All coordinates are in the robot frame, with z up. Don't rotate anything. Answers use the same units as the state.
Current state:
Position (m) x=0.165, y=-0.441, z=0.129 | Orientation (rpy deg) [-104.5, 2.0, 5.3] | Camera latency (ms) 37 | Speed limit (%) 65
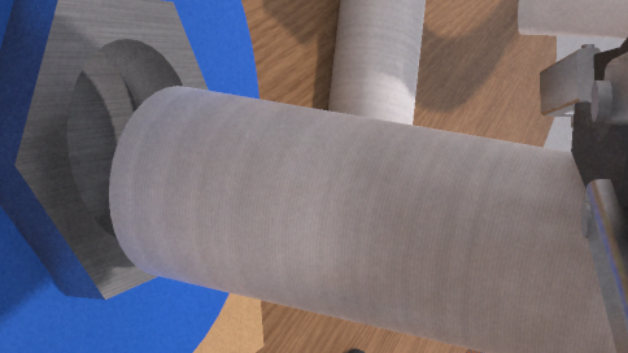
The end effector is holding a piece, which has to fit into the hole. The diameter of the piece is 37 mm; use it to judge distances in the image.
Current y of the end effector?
-0.441

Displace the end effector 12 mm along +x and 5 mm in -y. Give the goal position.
x=0.177, y=-0.446, z=0.129

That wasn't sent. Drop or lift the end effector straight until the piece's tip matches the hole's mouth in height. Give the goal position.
x=0.165, y=-0.441, z=0.120
